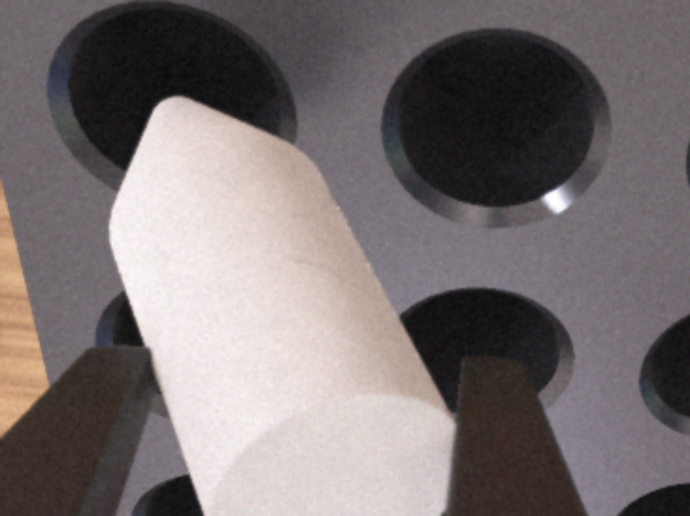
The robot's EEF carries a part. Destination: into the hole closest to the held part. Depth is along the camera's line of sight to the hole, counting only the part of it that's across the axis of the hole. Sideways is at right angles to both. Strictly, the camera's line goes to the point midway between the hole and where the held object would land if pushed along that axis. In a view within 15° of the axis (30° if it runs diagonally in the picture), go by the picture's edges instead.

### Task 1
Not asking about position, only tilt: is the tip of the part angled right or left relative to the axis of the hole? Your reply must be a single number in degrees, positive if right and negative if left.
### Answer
-19
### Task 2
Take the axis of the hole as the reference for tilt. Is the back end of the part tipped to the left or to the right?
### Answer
right
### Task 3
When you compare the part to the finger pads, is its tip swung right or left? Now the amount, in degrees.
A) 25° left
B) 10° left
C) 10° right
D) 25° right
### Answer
A
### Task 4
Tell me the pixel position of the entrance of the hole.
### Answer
(174, 113)
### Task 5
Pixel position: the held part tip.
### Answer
(177, 119)
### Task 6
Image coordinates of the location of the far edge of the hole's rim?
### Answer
(155, 194)
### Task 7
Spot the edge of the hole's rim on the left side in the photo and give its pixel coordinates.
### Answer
(65, 79)
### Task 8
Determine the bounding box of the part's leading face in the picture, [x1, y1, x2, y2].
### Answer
[151, 96, 202, 140]
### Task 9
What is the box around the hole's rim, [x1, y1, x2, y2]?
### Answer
[64, 17, 280, 199]
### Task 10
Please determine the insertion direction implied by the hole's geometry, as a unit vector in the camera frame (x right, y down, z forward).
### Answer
[-0.10, -0.72, 0.69]
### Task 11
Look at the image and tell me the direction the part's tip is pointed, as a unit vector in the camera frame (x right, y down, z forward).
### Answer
[-0.43, -0.69, 0.58]
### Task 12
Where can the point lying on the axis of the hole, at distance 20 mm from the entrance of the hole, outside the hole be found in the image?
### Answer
(151, 209)
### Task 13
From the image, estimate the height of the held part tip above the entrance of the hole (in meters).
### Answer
0.0012 m
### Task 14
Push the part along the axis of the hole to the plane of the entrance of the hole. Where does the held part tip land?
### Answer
(178, 113)
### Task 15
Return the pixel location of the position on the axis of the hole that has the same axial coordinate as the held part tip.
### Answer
(173, 118)
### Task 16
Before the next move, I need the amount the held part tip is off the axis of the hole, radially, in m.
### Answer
0.0004 m
